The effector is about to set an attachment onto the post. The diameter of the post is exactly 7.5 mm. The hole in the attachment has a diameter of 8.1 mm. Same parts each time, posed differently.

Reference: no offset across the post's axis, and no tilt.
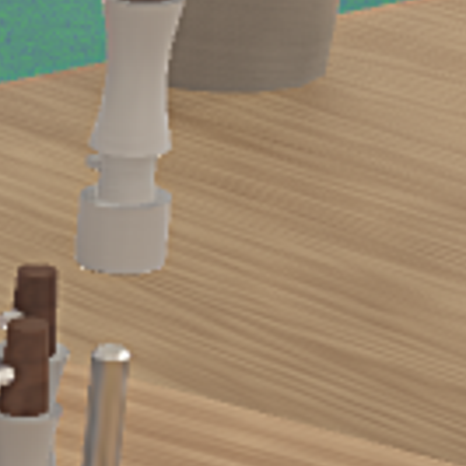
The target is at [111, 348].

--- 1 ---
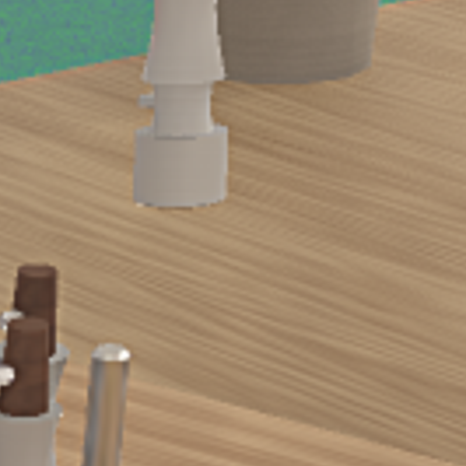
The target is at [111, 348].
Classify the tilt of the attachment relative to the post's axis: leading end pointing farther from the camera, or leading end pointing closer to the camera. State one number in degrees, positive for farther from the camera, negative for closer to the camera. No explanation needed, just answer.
-6

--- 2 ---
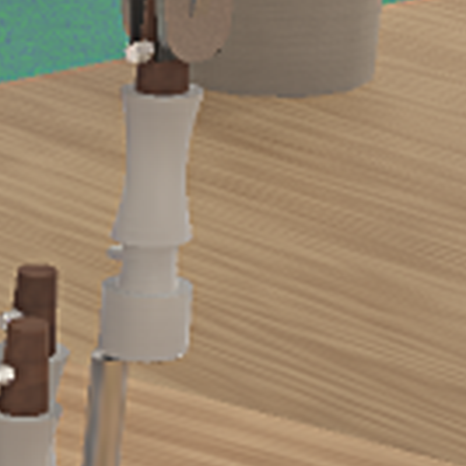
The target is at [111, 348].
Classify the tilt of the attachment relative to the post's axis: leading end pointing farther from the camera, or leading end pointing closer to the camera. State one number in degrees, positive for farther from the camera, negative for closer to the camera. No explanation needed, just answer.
-2
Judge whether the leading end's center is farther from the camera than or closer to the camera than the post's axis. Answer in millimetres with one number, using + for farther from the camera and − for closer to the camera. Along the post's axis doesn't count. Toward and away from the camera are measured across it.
-0.8

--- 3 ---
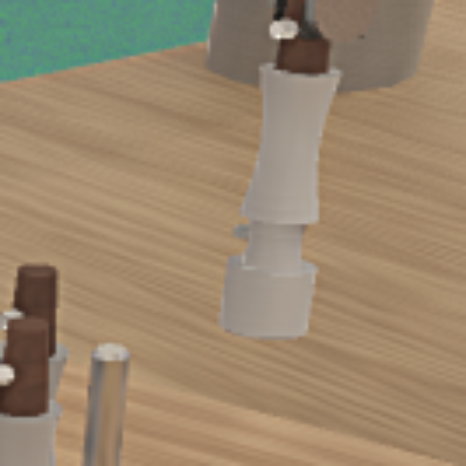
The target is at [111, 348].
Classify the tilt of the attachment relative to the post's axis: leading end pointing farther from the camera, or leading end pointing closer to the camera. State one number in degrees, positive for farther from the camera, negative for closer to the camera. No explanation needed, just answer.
-6
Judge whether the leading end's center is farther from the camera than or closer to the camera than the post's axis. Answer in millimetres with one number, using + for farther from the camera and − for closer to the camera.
14.0

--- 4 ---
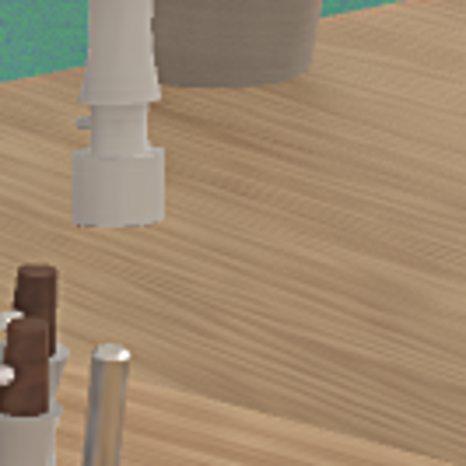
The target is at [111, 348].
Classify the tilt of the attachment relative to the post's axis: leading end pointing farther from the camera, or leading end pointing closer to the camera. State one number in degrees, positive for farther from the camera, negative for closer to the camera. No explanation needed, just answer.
-8
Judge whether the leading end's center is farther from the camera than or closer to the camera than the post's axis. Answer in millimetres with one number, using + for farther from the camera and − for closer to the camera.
-3.2

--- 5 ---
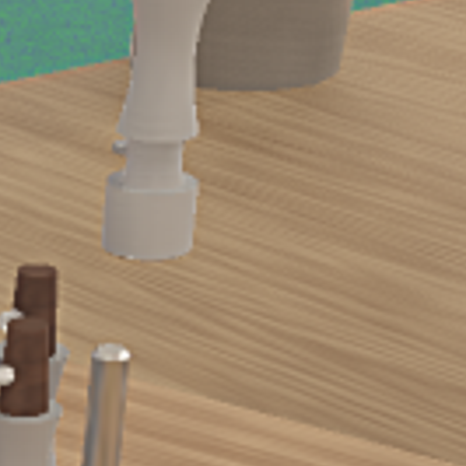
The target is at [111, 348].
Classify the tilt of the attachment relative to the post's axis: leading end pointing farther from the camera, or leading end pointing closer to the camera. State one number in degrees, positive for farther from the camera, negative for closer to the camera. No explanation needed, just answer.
0
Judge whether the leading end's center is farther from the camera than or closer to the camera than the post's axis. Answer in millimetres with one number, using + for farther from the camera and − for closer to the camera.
2.8

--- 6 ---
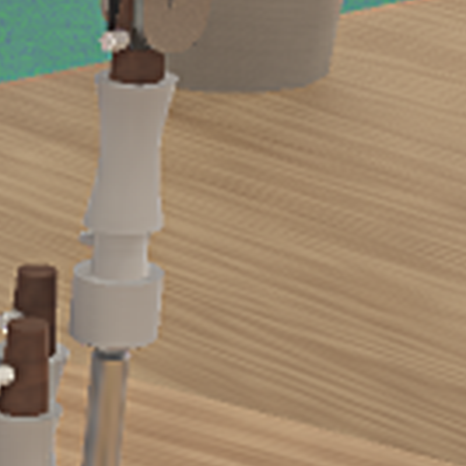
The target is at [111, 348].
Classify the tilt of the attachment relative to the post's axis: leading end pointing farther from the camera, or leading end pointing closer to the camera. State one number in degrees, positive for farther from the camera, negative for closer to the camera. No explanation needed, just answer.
0
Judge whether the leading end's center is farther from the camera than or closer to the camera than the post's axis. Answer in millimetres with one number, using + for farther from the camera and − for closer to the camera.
0.0

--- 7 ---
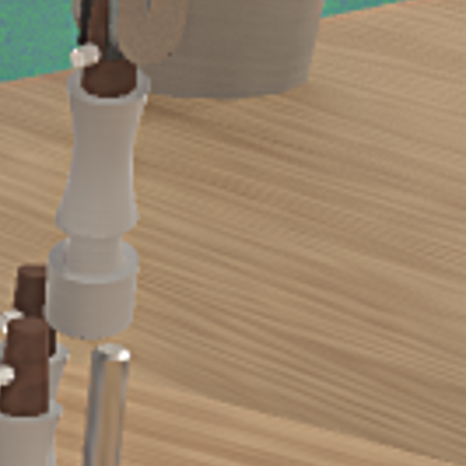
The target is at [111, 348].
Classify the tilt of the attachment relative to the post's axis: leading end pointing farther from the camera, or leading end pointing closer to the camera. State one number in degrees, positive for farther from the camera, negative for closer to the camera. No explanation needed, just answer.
15
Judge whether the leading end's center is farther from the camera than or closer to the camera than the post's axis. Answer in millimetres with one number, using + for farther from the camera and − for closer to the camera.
2.4
